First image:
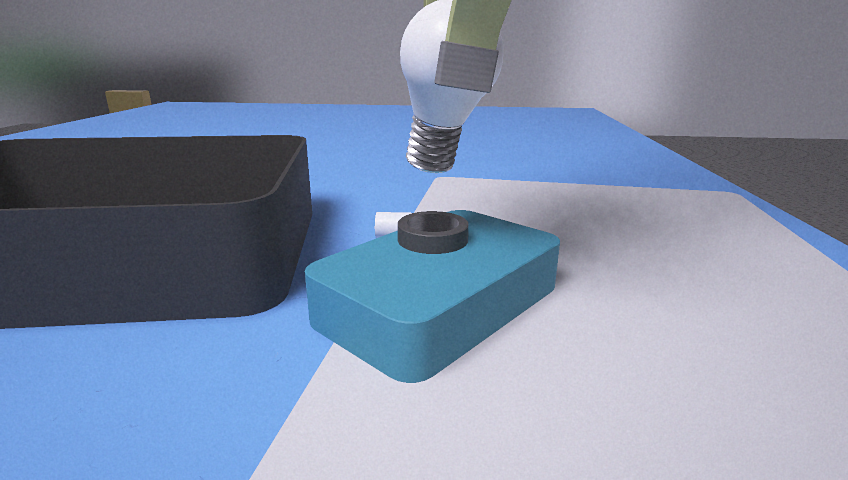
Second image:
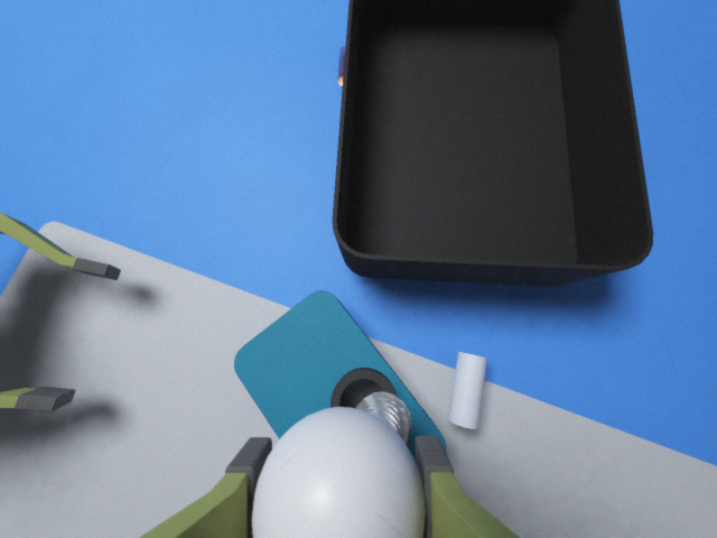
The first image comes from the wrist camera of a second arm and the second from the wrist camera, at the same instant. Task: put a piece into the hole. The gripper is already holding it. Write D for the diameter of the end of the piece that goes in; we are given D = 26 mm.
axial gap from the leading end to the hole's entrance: 30.4 mm
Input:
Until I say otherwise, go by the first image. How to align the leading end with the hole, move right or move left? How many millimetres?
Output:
right, 2.2 mm
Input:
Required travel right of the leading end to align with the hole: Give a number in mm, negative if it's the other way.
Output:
2.2
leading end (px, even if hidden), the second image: [384, 419]
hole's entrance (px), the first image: [433, 222]
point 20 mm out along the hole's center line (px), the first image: [433, 185]
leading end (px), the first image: [429, 161]
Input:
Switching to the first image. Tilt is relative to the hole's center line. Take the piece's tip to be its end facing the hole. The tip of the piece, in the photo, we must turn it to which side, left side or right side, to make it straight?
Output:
right
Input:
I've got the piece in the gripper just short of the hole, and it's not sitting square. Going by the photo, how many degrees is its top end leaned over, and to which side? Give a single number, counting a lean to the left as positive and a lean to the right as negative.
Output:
-10.0°
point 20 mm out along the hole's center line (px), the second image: [363, 414]
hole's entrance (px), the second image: [364, 404]
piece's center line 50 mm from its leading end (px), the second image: [346, 486]
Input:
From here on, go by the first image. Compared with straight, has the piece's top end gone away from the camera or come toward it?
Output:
Toward
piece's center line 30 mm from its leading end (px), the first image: [440, 107]
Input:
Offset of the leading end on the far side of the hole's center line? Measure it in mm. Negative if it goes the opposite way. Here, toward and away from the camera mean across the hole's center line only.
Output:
9.4
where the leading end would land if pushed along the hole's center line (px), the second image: [381, 404]
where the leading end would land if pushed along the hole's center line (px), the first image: [428, 216]
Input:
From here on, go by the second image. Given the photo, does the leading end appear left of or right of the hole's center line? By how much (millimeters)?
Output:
right, 9.7 mm
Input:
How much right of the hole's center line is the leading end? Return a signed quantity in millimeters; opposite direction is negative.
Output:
9.7
